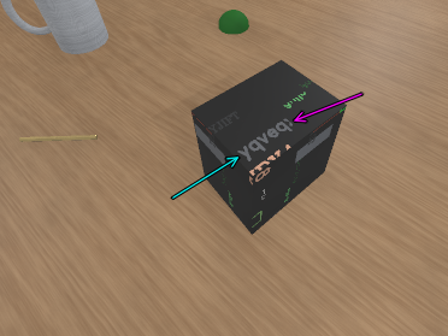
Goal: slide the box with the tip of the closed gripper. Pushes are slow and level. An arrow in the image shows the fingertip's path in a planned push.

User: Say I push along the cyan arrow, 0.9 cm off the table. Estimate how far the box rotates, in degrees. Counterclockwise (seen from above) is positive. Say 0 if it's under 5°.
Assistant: -23
